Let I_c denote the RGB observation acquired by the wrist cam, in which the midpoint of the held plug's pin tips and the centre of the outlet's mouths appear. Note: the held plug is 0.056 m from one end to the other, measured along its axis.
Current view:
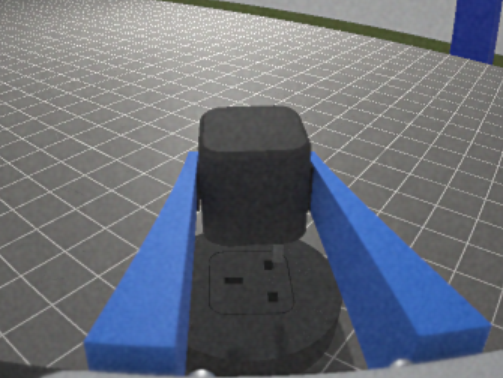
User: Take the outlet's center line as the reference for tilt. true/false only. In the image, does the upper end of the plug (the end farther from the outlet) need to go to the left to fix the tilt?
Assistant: false
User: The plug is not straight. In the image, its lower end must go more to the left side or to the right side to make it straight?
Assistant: left
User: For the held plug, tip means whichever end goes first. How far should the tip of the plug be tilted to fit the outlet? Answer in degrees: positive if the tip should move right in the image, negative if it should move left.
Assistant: -2°
